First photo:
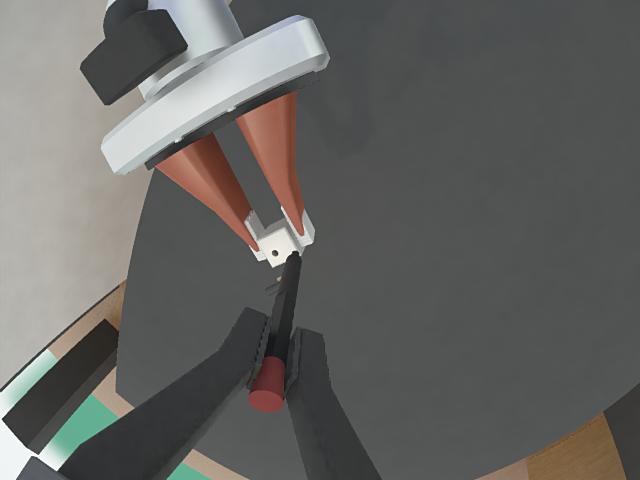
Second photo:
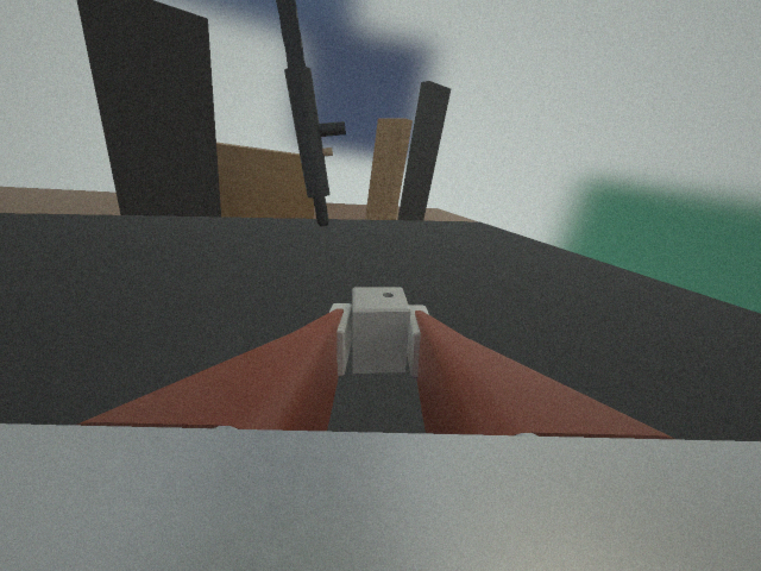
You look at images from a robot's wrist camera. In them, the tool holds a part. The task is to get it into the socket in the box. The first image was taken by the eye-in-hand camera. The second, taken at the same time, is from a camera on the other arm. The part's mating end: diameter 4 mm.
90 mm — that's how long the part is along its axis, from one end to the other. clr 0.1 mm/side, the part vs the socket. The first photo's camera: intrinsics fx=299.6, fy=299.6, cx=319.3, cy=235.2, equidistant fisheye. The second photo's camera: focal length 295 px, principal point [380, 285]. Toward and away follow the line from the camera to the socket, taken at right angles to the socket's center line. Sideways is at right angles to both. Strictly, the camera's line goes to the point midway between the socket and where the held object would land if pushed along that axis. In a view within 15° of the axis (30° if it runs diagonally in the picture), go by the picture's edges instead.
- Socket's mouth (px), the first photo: [275, 253]
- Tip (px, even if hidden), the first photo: [295, 253]
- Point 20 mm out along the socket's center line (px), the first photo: [265, 268]
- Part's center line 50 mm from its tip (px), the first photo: [283, 310]
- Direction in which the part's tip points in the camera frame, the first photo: [0.01, -0.33, 0.94]
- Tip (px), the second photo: [323, 225]
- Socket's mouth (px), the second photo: [388, 294]
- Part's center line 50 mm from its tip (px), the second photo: [293, 42]
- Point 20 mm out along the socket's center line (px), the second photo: [390, 246]
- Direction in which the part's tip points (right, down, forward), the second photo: [0.09, 0.91, 0.40]
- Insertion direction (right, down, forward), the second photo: [-0.04, 0.91, 0.42]
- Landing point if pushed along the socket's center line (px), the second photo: [326, 299]
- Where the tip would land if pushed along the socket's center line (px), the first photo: [305, 232]
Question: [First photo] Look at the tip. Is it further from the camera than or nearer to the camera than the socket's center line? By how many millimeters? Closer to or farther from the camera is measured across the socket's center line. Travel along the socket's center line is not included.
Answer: Nearer, 22.0 mm
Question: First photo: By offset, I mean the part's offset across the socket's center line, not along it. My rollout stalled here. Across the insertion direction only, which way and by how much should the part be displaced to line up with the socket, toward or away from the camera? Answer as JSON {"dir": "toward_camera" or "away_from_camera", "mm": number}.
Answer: {"dir": "away_from_camera", "mm": 22.0}
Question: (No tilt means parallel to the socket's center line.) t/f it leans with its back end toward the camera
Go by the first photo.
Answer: true
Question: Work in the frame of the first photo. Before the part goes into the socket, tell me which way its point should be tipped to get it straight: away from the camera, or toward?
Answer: Toward
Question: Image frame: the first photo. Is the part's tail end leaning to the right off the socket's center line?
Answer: Yes
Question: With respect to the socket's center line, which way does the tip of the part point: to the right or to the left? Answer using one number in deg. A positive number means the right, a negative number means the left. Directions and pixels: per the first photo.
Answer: -5
